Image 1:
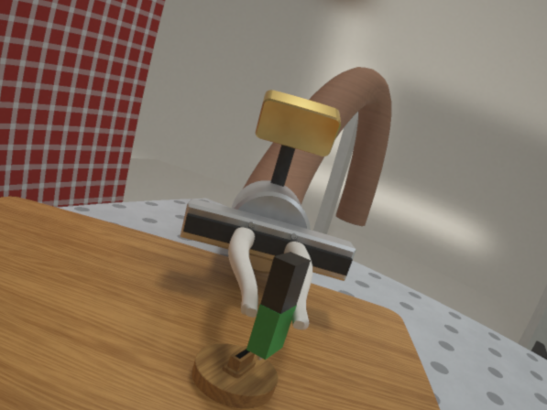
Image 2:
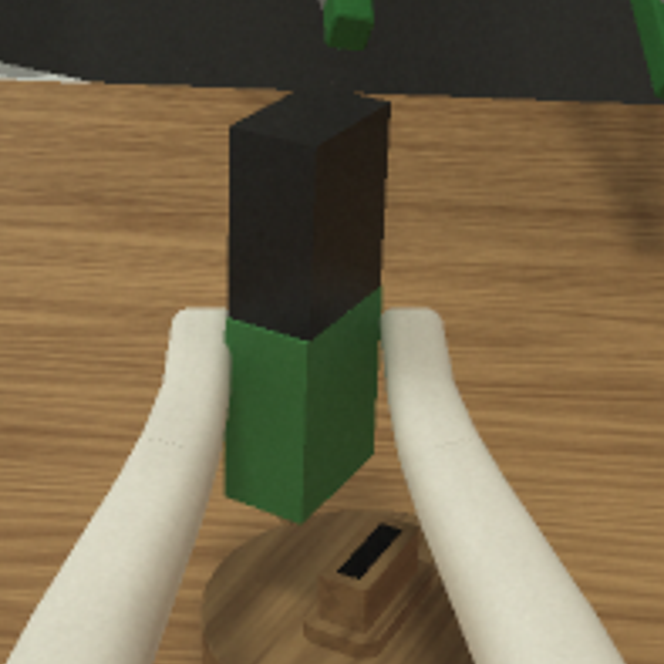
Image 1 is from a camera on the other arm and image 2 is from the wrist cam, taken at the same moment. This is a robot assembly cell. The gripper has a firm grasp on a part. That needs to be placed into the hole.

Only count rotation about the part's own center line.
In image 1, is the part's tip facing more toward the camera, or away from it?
away
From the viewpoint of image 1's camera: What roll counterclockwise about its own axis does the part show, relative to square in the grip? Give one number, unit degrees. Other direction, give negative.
-31
